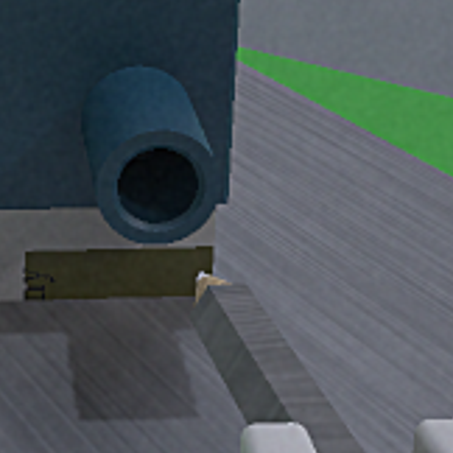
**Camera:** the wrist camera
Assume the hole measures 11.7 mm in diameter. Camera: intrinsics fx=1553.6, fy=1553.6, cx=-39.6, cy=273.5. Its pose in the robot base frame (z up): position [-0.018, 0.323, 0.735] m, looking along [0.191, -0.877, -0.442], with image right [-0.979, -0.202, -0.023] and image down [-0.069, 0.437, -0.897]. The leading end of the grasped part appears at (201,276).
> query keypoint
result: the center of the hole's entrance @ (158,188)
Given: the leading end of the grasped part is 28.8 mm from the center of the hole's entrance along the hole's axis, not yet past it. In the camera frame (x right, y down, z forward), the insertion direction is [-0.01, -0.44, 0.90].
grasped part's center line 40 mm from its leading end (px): (275,394)
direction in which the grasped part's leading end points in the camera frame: [-0.04, -0.30, 0.95]
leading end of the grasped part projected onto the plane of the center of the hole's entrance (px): (171,186)
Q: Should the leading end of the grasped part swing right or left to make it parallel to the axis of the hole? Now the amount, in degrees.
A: right, 5°
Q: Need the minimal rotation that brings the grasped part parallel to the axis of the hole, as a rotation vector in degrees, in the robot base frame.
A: [-9, -2, -2]
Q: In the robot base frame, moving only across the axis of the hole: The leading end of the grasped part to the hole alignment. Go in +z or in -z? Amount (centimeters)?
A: 0.0 cm
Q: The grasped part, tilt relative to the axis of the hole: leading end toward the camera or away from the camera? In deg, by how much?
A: away, 8°
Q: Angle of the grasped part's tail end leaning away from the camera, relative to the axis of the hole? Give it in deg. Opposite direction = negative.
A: -8
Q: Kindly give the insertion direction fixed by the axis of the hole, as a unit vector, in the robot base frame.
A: [0.21, -0.98, 0.00]
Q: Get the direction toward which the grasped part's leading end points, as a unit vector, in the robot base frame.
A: [0.24, -0.96, -0.15]
